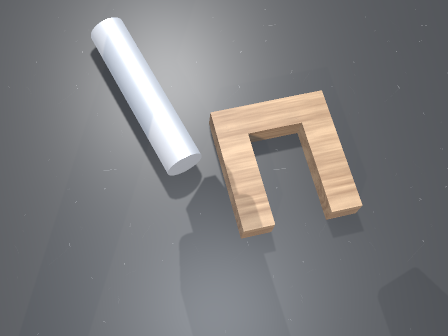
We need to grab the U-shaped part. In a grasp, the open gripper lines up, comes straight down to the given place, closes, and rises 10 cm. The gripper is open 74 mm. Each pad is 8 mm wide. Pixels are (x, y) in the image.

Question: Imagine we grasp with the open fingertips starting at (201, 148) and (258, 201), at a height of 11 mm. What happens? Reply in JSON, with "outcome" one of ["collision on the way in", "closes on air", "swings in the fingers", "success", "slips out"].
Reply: {"outcome": "collision on the way in"}
